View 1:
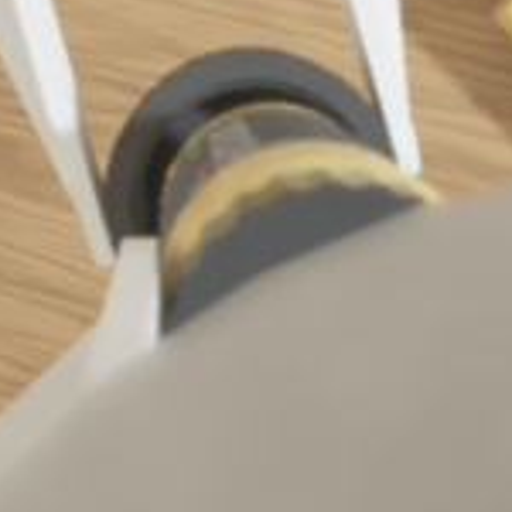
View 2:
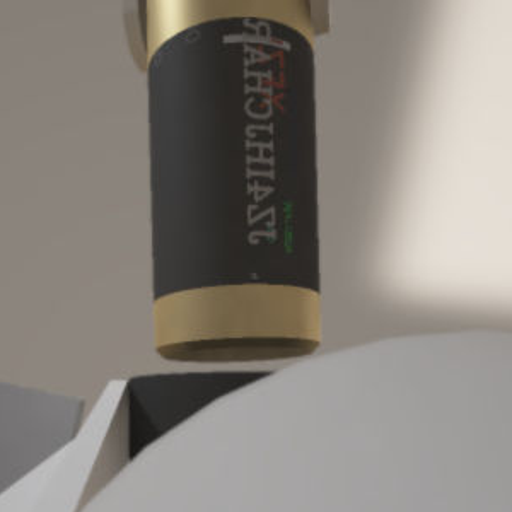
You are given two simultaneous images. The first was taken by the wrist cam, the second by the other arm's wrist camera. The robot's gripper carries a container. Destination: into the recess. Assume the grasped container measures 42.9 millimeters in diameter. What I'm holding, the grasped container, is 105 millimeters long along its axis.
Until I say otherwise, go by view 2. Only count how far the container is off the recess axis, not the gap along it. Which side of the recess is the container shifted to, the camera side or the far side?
The far side, 1 mm.
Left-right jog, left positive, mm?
-3 mm
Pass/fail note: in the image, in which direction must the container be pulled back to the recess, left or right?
Right
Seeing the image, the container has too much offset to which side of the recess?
The left
